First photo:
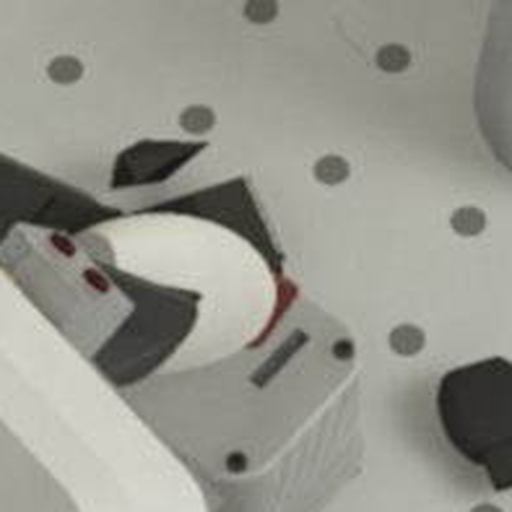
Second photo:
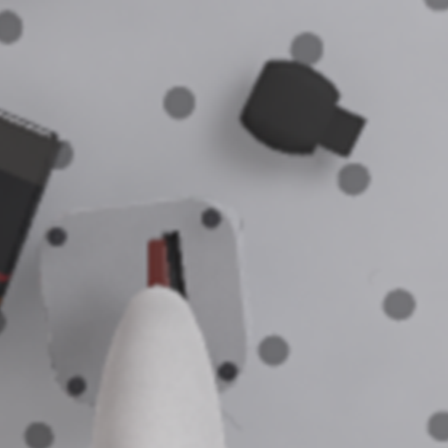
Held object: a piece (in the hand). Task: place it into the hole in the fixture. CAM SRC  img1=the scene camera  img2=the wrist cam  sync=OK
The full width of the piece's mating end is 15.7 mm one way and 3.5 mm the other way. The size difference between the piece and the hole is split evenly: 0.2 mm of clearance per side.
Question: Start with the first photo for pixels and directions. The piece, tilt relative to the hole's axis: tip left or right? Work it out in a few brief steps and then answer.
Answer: Tip at [277, 314]
30 mm back along its center line: [219, 304]
If it were straight, that would be at [269, 233]
The difference has a component of 56.8 px left
At about 5.14 px/mm, that's 56.8 / 5.14 = 11.1 mm
Its back end leans asin(11.1 / 30) = 22° that way, so its tip points right
Final answer: right
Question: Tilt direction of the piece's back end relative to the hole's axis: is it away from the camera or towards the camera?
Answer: towards
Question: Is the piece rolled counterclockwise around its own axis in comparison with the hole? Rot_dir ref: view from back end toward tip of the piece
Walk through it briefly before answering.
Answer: Across its tip, its midline runs from [259, 338] to [294, 289]
Matched to the hole, that would run from [261, 339] to [292, 288]
So it's rolled about 4° clockwise
Final answer: no
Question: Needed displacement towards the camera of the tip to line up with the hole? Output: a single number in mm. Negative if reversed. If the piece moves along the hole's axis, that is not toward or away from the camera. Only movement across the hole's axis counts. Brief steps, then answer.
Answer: Tip at [277, 314], hole at [279, 358]
Gap along the axis ≈ 12.9 mm
Pushed straight in, it lands at [280, 346]
Its miss has a component of 11.6 px away from the camera
Scale that way ≈ 4.13 px/mm
Offset = 11.6 / 4.13 = 2.8 mm
Final answer: 2.8
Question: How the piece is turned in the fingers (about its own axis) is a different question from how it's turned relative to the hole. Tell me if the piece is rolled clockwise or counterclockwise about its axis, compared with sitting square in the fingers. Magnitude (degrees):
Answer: counterclockwise, 7 deg
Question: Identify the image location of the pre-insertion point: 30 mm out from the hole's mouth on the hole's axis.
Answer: [271, 280]
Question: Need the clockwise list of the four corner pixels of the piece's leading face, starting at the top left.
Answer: [289, 285], [299, 293], [264, 342], [255, 334]
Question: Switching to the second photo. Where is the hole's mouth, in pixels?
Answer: [174, 267]
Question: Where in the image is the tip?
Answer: [159, 262]
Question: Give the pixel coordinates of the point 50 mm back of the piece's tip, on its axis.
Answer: [158, 440]
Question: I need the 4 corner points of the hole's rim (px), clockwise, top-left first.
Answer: [161, 232], [179, 230], [187, 302], [170, 304]
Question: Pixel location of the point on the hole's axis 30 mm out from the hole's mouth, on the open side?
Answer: [160, 280]
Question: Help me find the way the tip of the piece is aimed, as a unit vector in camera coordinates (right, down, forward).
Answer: [0.00, -0.67, 0.74]
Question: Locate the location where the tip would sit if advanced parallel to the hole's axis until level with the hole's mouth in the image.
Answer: [166, 258]
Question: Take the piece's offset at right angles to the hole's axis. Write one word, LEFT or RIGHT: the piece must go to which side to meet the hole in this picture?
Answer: RIGHT
